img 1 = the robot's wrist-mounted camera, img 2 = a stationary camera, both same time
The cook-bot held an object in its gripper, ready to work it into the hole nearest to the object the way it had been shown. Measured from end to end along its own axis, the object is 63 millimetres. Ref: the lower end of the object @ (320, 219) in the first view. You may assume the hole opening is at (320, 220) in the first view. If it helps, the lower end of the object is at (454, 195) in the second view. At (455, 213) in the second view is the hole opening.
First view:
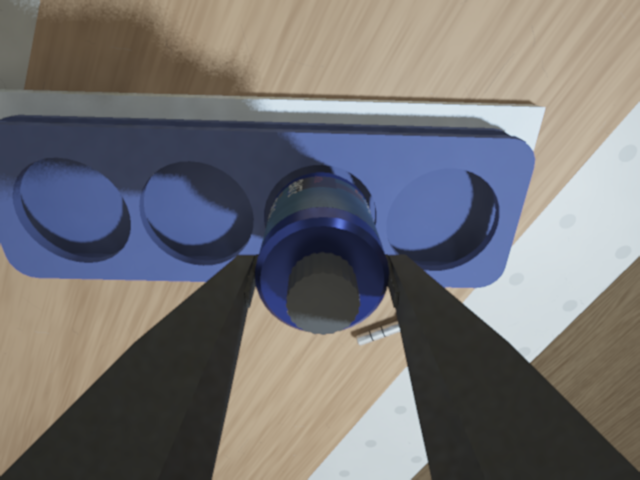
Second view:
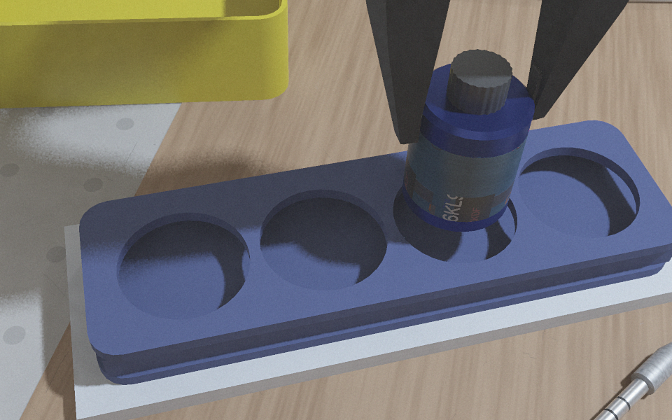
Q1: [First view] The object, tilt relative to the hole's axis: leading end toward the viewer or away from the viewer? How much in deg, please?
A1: 1.8 deg away

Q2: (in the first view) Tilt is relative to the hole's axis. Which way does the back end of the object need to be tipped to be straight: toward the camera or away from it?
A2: The back end needs to be tipped away from the camera.

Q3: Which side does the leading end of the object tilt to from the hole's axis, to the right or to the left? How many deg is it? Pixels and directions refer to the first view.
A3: 1.0 deg left

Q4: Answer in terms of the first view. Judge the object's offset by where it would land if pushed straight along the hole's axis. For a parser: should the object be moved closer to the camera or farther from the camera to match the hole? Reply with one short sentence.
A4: It should be moved farther from the camera.

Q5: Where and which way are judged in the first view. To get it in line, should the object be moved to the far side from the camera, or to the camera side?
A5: To the far side from the camera, 3.4 mm.

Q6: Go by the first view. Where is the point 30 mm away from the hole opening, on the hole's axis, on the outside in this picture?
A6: (319, 252)

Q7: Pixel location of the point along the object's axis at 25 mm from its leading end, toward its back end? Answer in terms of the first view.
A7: (321, 245)

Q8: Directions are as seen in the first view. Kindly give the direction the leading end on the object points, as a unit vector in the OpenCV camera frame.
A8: [-0.02, -0.44, 0.90]

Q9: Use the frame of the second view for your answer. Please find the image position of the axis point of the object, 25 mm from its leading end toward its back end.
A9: (464, 149)

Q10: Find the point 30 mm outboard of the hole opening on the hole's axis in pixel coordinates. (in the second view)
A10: (466, 161)

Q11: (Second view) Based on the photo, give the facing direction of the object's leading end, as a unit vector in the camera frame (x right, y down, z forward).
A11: [-0.04, 0.67, 0.74]

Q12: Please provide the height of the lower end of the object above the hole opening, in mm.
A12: 7.4

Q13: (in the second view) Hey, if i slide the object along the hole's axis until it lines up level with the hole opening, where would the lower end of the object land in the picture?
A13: (451, 207)

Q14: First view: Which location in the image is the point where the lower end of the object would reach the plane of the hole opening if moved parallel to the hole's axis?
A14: (320, 212)
